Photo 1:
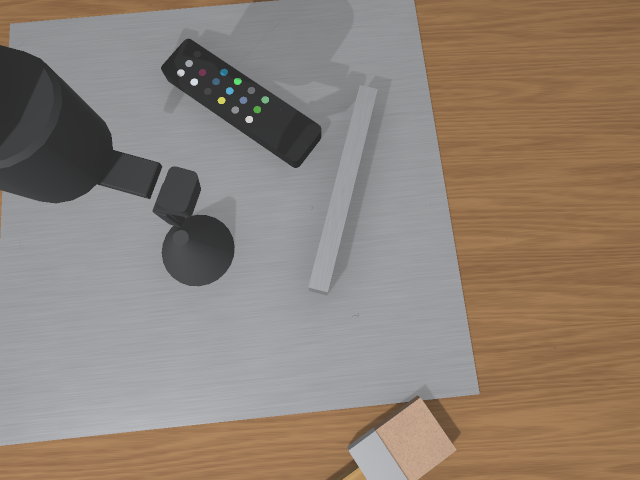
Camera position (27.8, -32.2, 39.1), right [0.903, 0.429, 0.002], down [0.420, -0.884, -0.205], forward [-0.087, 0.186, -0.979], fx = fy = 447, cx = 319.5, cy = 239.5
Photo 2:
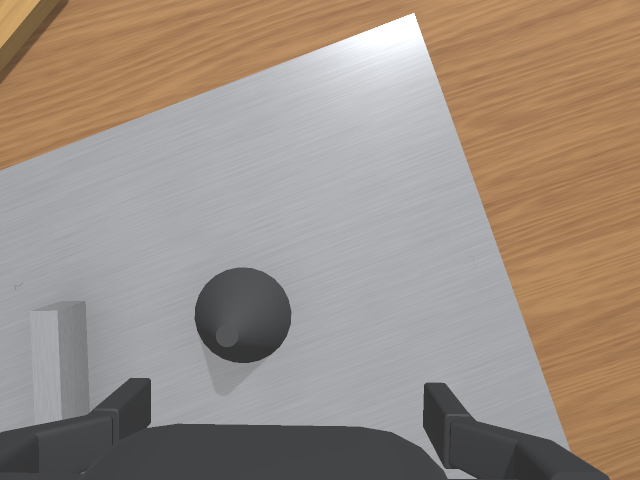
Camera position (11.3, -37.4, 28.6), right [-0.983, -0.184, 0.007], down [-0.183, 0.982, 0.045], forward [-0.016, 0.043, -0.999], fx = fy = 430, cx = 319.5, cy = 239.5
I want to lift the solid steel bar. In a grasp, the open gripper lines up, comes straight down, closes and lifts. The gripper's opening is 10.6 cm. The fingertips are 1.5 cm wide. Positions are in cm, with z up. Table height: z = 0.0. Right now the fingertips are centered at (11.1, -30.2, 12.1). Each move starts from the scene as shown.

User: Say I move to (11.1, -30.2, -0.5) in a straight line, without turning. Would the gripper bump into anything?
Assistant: Yes.

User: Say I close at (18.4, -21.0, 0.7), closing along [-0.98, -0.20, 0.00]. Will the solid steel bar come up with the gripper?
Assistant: No

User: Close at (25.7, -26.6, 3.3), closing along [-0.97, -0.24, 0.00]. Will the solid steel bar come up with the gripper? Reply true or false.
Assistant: false

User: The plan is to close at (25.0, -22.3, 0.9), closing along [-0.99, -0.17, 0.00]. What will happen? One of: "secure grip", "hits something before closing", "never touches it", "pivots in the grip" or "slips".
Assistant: secure grip

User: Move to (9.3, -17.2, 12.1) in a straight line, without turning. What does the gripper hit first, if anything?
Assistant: Nothing

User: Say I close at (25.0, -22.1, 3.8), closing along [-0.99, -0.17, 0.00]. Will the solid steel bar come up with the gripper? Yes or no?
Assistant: No

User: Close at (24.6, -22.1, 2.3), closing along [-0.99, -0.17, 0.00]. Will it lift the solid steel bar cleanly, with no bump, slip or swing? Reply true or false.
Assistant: true

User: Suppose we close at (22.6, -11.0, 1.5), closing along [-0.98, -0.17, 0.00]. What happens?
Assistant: It swings in the fingers, since they grip too far from its center of mass.

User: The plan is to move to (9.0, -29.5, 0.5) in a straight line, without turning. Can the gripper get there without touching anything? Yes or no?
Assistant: No

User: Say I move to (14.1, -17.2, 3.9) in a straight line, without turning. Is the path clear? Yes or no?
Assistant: Yes

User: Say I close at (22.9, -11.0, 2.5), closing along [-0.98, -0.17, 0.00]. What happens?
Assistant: It swings in the fingers, since they grip too far from its center of mass.

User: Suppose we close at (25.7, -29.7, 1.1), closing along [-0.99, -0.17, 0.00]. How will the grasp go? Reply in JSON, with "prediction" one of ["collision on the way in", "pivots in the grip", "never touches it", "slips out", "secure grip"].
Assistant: {"prediction": "pivots in the grip"}

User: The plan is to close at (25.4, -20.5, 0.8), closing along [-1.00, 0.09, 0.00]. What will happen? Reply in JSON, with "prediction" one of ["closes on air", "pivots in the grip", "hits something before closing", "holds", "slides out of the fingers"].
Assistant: {"prediction": "hits something before closing"}
